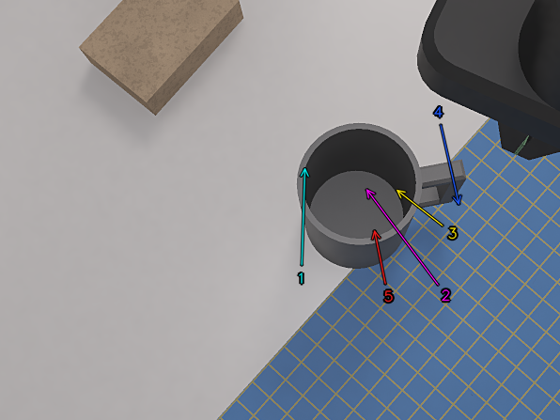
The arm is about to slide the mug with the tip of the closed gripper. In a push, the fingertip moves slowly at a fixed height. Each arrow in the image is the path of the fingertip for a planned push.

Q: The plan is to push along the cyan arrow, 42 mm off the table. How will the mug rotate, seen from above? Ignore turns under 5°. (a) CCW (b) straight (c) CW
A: c
